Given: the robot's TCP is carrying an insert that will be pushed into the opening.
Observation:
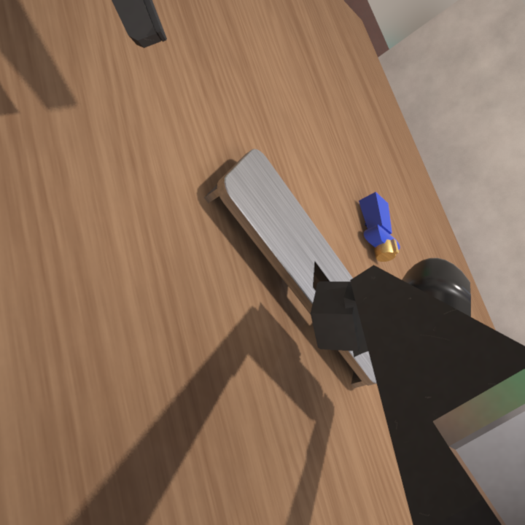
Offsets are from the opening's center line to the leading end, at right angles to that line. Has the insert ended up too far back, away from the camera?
No
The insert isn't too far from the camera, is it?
No, it isn't.
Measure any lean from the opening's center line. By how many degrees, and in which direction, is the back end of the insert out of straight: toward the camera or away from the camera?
12°, away from the camera
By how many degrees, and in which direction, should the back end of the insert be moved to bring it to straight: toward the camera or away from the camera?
12°, toward the camera
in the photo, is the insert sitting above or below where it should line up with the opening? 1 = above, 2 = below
2
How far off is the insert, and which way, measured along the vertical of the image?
9.6 mm toward the bottom
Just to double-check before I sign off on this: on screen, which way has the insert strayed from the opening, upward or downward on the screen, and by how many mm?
Downward, 9.6 mm
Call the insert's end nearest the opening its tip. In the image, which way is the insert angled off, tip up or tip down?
Tip up
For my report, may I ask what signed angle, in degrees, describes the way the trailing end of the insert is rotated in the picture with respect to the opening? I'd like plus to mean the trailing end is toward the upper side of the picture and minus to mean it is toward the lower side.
-22°
